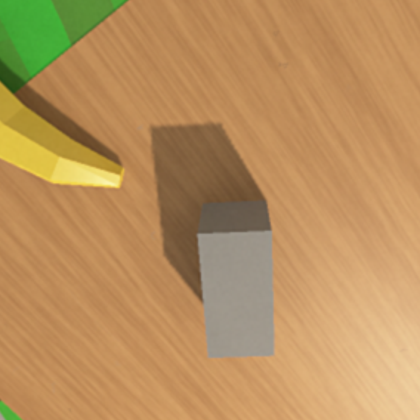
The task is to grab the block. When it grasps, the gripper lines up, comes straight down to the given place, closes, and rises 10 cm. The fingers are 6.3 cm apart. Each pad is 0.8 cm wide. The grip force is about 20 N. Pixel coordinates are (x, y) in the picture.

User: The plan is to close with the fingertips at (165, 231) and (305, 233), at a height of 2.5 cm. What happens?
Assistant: It's held firmly, and lifts cleanly.
